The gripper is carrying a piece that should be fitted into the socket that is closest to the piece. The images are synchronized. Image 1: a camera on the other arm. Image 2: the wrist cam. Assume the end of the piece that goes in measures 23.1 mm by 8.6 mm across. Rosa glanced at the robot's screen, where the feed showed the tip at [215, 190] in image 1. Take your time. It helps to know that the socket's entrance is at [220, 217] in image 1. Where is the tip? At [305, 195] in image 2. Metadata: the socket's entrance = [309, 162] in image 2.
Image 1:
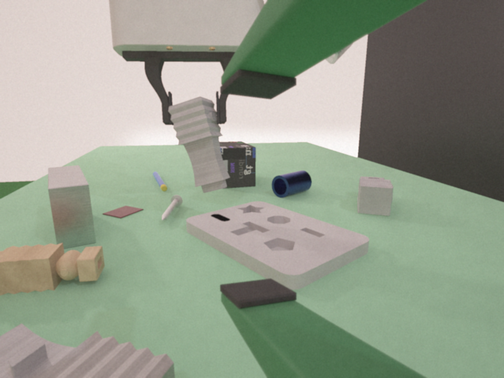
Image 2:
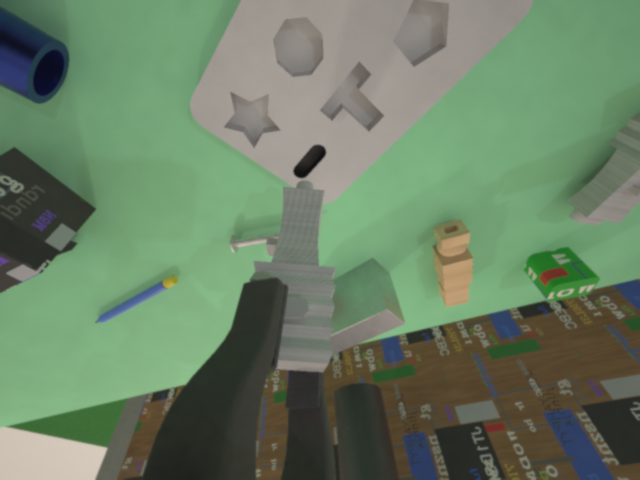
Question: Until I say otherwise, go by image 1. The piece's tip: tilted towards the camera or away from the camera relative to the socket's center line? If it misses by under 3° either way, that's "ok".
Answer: Towards
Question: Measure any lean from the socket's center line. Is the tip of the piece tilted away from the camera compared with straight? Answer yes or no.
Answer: no
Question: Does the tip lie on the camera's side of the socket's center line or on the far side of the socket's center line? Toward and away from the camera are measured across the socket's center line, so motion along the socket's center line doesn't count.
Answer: Far side
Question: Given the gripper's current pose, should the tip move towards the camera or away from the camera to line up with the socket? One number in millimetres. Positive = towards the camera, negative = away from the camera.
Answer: 4.4
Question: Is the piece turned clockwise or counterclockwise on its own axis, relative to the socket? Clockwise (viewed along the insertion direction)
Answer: Counterclockwise
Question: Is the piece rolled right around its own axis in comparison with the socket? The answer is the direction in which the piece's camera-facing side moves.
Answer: Yes
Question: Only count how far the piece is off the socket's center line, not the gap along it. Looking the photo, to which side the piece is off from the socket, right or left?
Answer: Left
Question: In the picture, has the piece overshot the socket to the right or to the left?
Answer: It has overshot to the left.
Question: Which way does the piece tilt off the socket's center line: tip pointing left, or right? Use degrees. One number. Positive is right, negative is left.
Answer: 14
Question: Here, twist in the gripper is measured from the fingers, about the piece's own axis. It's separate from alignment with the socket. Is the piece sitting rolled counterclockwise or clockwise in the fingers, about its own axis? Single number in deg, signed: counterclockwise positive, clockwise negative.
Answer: -21
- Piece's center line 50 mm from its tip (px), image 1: [200, 136]
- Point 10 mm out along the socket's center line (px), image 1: [220, 207]
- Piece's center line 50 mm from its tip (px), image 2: [294, 288]
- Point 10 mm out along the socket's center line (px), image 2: [310, 171]
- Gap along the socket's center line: 24.7 mm
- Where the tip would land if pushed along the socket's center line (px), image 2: [304, 170]
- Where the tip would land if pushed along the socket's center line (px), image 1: [215, 216]
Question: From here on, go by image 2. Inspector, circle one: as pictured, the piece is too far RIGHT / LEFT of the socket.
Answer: Left
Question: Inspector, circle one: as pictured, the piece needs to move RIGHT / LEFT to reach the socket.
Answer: Right
